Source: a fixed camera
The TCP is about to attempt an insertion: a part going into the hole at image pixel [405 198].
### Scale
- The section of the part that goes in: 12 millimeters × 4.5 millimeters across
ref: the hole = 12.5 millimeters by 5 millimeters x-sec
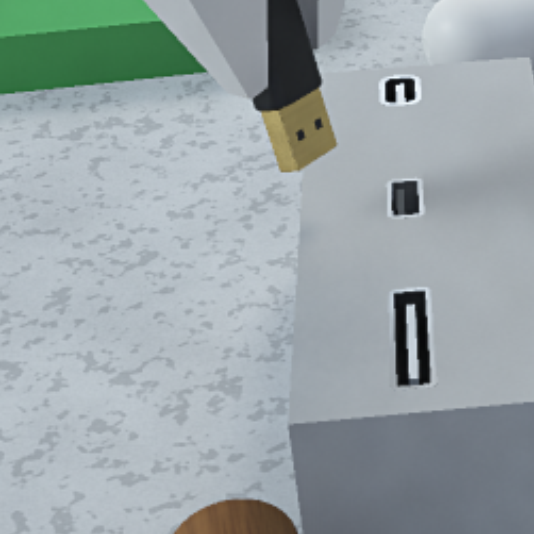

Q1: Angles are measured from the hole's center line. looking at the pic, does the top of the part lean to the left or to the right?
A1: left
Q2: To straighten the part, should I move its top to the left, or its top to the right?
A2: Top to the right
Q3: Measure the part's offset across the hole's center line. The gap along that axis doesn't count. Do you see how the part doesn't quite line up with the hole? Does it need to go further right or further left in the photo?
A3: It needs to go further right.
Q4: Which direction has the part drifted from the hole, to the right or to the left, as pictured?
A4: It has drifted to the left.
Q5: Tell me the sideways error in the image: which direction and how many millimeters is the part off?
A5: Left, 16.5 mm
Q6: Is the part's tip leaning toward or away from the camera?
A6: It's leaning toward the camera.
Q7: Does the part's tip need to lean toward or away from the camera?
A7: It needs to lean away from the camera.
